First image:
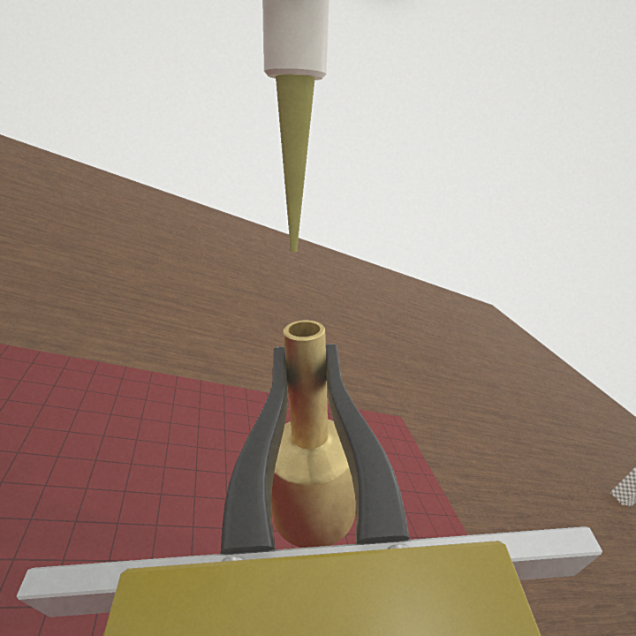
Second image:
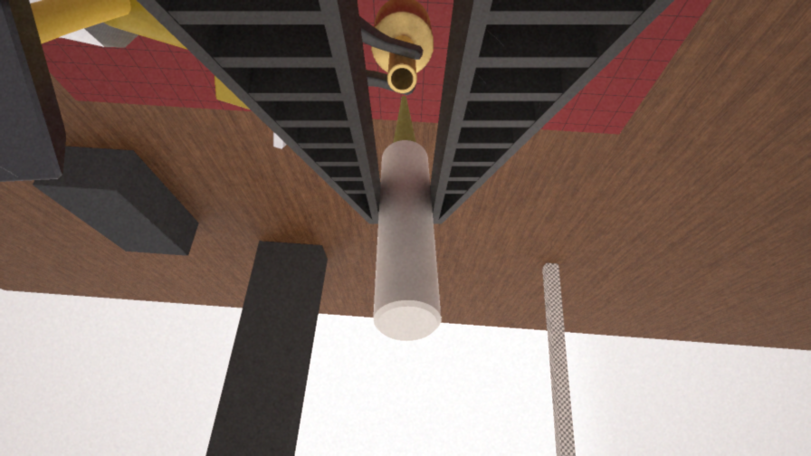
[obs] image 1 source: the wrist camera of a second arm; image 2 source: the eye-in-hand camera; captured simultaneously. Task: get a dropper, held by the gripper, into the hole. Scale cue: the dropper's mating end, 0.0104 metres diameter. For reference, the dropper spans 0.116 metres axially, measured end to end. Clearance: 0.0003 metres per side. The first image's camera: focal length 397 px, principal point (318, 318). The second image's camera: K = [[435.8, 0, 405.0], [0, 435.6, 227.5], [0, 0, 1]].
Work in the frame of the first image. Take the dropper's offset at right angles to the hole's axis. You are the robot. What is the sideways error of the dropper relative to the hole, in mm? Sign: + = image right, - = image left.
-2 mm
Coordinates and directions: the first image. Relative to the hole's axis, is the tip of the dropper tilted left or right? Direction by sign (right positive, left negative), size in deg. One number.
-4
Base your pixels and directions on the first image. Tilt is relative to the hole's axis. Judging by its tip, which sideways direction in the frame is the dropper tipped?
Left
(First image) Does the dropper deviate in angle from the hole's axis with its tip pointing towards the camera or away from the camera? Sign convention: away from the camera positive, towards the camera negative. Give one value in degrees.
-1
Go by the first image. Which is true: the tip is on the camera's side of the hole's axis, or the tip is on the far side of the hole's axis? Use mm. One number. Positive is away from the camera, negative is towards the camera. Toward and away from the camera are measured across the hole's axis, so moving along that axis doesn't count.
1
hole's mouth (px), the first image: (304, 329)
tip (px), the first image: (293, 251)
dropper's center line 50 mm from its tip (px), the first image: (295, 61)
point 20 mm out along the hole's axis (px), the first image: (301, 273)
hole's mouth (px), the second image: (402, 79)
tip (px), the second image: (404, 97)
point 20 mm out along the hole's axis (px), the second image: (401, 95)
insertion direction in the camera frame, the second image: [0.00, -0.63, 0.78]
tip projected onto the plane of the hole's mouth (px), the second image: (404, 75)
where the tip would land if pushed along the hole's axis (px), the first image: (298, 328)
